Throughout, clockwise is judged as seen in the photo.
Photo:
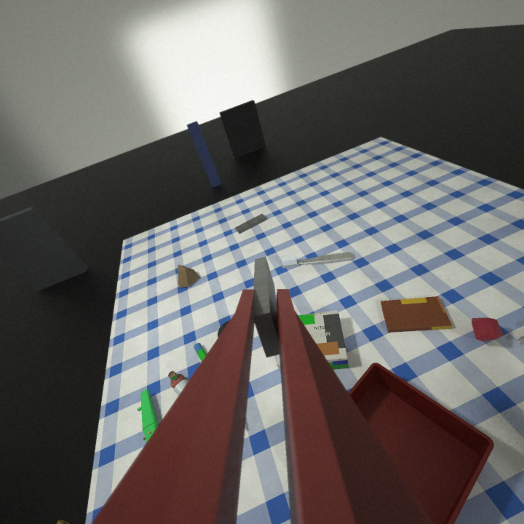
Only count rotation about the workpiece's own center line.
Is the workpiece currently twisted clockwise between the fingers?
No
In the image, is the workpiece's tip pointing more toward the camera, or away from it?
Away
